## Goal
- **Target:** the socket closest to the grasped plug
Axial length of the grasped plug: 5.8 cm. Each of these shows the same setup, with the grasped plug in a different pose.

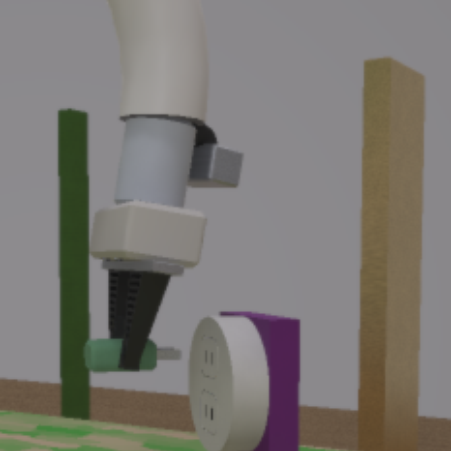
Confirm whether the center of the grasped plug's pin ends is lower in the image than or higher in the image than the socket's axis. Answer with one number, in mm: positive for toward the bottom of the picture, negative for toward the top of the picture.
-3.2
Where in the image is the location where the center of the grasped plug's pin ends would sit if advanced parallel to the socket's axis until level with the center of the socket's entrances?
(206,352)

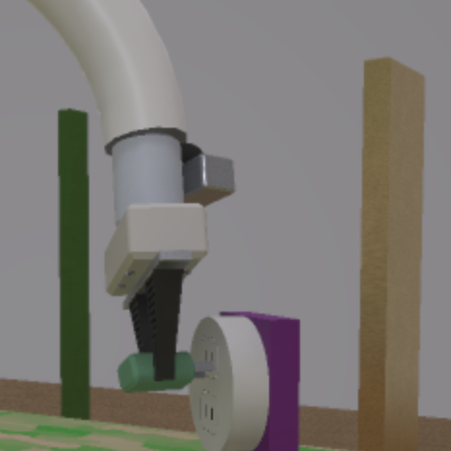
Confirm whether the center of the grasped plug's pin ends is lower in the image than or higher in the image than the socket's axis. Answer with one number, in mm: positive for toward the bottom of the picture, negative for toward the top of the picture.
7.5
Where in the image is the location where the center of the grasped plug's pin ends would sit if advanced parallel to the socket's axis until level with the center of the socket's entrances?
(213,369)
